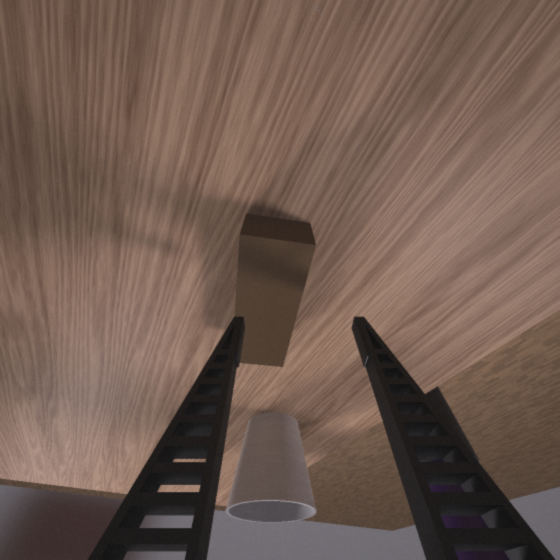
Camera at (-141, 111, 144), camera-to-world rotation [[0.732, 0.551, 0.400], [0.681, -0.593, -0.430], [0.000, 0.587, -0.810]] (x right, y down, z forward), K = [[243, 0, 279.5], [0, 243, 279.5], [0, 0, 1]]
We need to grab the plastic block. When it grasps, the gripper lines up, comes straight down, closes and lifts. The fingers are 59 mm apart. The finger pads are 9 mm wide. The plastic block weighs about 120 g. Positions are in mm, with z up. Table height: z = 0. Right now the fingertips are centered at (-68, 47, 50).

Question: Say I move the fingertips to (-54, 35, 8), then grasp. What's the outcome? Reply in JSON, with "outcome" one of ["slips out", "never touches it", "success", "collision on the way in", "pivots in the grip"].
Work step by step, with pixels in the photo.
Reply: Open fingertips: (255, 298) and (336, 298)
Their height above the table: 8 mm
Way in: a finger hits the plastic block at (252, 323).
Answer: {"outcome": "collision on the way in"}
